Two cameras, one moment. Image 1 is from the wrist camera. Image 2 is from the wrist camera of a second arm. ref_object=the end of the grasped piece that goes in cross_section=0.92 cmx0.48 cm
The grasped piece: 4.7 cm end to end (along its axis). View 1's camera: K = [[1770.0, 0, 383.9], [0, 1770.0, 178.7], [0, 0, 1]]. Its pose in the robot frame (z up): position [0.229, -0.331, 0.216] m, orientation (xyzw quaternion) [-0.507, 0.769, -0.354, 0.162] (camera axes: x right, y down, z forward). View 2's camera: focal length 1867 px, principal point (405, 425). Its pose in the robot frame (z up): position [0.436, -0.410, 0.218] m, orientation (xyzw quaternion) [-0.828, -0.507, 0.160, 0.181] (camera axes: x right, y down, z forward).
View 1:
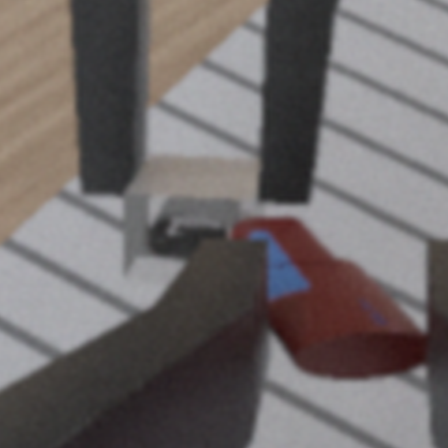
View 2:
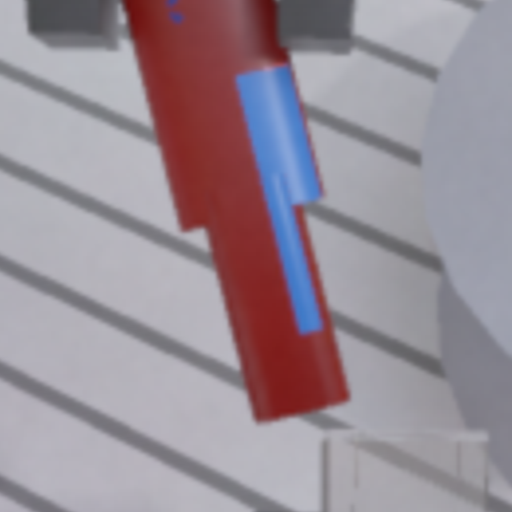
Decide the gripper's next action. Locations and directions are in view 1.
Swing the grasped piece's back end 15° left, pivoting on its tip. Turn it 3° clockwise, as seen from its back end. Shift the grasped piece 9.5 mm left and 1.1 mm down in the image. Then push it straight in.
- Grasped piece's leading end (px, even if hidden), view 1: (267, 235)
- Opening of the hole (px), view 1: (187, 240)
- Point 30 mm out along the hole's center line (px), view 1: (154, 312)
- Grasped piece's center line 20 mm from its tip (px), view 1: (304, 280)
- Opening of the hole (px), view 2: (406, 435)
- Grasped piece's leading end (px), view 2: (303, 412)
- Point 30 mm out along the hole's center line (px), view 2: (411, 105)
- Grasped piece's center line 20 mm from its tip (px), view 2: (249, 198)
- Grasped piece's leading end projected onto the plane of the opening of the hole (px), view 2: (303, 434)
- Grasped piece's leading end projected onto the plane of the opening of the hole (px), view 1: (269, 231)
